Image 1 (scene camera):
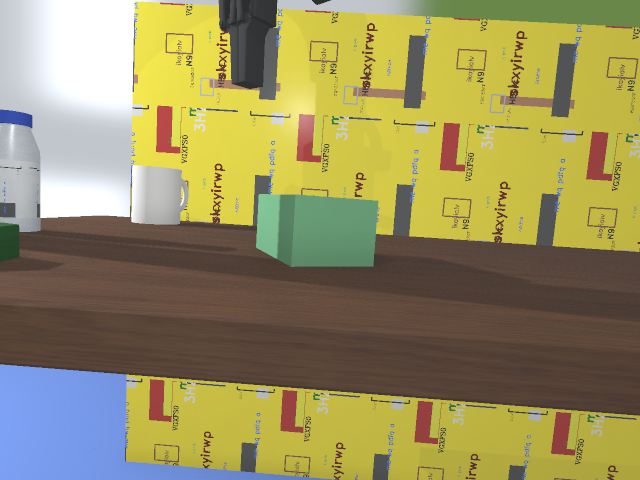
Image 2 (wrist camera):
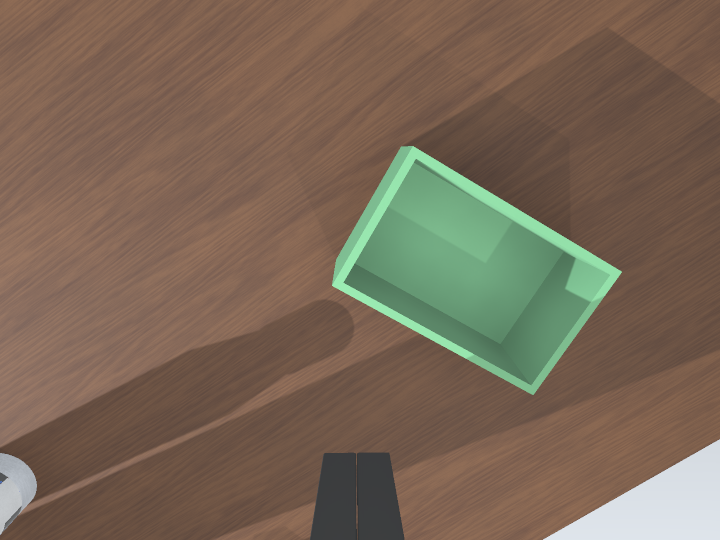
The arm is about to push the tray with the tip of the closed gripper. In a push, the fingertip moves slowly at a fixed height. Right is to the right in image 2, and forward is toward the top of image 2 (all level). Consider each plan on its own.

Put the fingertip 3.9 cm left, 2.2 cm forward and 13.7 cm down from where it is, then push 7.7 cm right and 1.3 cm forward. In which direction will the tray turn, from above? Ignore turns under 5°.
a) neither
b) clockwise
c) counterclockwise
b

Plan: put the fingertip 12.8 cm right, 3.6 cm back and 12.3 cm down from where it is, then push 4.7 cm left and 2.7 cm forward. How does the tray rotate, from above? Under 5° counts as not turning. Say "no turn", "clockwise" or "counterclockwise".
clockwise

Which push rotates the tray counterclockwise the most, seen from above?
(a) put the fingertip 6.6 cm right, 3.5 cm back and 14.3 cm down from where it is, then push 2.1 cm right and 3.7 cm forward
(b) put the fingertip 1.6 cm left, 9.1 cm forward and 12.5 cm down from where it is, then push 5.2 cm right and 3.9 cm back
(a)

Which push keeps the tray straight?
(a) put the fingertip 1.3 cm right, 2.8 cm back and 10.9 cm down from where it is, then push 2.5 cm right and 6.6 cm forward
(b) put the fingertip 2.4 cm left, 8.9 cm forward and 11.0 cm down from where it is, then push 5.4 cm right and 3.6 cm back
(b)

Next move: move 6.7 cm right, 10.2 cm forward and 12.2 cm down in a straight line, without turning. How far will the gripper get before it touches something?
About 14.1 cm

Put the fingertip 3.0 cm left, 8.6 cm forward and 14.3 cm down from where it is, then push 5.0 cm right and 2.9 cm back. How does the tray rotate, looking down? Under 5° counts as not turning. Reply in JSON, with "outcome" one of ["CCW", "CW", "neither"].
{"outcome": "neither"}

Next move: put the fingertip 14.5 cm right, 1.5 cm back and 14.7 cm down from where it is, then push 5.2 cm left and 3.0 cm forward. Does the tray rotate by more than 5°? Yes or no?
No

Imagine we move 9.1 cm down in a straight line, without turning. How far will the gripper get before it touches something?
All the way
